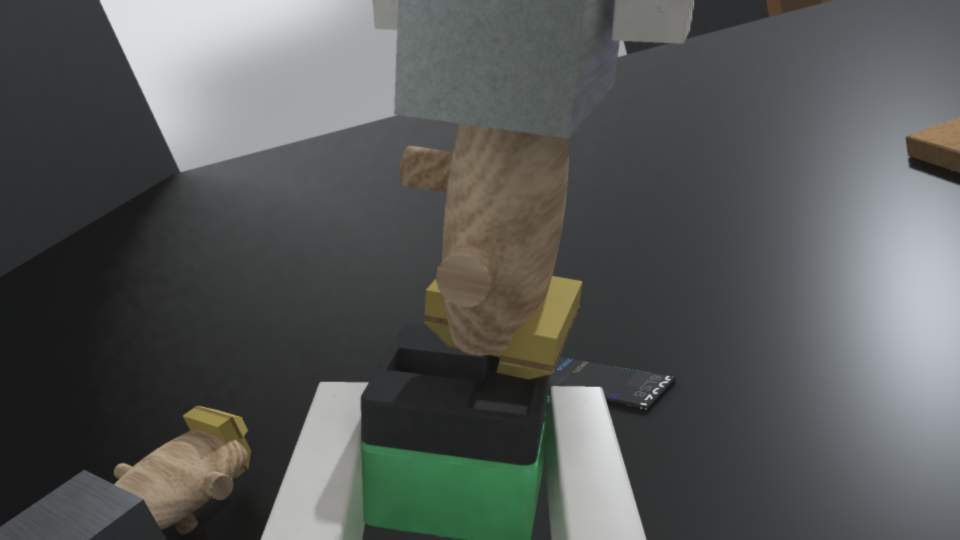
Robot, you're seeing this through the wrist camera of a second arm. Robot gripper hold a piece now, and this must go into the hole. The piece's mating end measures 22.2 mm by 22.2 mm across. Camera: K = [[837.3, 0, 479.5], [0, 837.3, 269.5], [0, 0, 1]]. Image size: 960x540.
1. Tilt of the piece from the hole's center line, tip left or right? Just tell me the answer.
Left
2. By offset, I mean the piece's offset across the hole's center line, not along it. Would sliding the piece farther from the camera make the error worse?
Yes
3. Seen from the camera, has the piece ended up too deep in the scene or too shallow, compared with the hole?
Too deep
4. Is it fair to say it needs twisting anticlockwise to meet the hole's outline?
Yes
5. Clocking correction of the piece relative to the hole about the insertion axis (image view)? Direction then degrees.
CCW 6 deg
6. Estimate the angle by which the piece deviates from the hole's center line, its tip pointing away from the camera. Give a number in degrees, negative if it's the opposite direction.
0
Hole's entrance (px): (463, 367)
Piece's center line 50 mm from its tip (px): (525, 27)
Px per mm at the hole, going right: 6.2
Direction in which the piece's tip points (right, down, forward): [-0.07, 0.92, 0.38]
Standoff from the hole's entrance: 2.9 mm
